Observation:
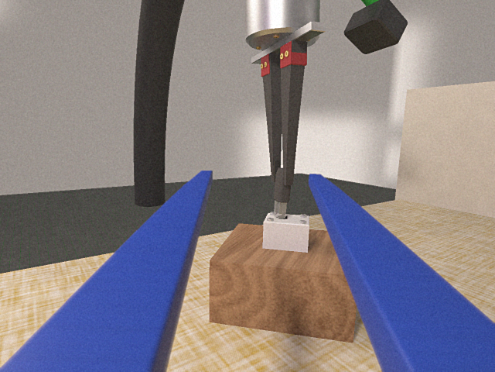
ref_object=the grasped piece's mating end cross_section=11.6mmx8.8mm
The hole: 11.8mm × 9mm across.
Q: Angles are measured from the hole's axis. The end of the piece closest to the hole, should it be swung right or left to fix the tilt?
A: It should be swung right.
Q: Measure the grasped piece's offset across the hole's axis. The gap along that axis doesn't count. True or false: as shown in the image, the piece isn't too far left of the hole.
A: False
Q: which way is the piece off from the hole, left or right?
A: left
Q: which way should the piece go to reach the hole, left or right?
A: right
